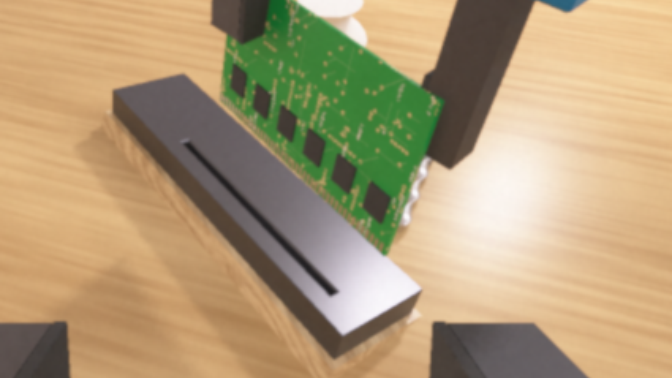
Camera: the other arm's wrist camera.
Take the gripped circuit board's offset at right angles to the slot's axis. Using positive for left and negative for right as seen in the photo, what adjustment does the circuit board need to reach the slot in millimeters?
+11.1 mm
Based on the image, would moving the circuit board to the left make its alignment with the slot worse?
No
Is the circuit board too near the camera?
Yes
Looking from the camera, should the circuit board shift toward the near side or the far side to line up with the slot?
Far side
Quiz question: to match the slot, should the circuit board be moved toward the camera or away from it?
Away from it
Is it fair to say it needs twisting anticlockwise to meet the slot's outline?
Yes
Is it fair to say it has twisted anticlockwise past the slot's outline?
No
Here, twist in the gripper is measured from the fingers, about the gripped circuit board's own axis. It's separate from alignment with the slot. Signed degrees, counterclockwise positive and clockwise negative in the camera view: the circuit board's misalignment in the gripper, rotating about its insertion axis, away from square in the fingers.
-11°
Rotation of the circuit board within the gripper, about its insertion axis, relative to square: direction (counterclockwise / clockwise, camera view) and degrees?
clockwise, 11°
